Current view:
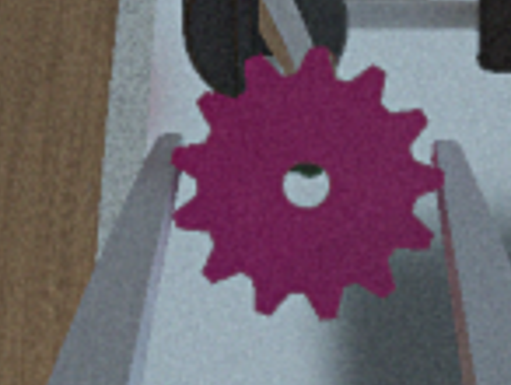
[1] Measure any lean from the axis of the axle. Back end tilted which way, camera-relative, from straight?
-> Toward the camera.
